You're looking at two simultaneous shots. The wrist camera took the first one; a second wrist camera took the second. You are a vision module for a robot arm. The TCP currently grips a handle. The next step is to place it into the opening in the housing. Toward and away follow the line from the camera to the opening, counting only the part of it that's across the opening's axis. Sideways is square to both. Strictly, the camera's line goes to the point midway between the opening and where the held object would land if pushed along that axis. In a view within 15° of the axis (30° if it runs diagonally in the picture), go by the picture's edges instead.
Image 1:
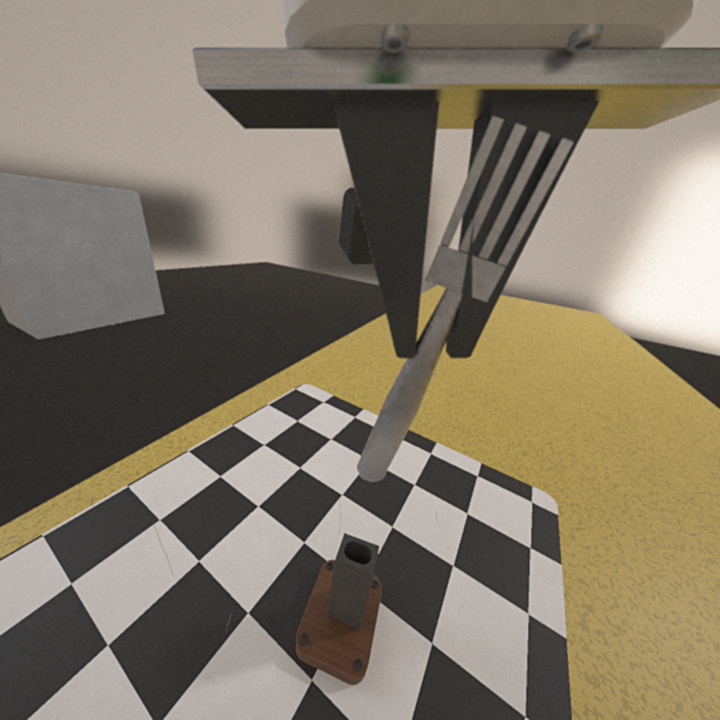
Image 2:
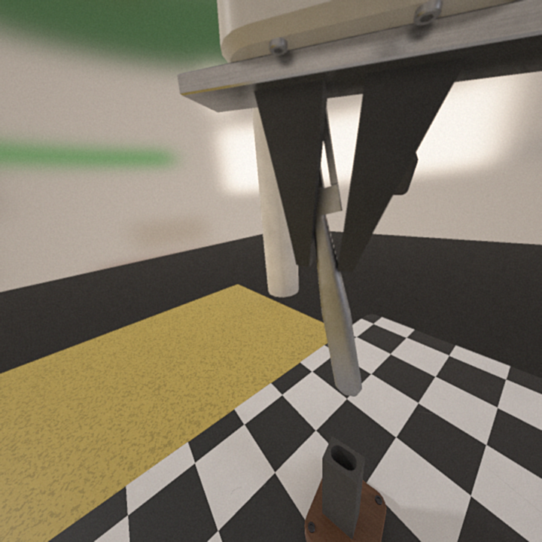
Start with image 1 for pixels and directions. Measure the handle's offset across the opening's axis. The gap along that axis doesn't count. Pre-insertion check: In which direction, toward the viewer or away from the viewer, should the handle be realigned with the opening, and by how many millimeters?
Toward the viewer, 2 mm
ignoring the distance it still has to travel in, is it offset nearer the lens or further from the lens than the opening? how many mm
further from the lens, 2 mm
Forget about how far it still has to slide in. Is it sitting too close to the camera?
No
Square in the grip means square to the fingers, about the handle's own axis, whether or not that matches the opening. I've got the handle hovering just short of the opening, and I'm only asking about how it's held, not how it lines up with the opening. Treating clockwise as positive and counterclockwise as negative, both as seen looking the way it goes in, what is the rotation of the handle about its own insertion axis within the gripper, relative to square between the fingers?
11.1°
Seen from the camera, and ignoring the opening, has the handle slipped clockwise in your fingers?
Yes
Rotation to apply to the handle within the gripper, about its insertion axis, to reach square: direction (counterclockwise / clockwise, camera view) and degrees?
counterclockwise, 11.1°
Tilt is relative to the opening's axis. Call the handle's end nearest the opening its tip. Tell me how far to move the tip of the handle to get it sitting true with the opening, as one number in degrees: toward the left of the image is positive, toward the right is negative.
-10.6°
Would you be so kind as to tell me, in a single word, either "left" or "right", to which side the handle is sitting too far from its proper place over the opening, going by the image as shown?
left
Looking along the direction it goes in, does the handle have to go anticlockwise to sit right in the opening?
No
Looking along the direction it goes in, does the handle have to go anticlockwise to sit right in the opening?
No
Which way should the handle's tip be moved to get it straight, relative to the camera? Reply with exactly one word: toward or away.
toward
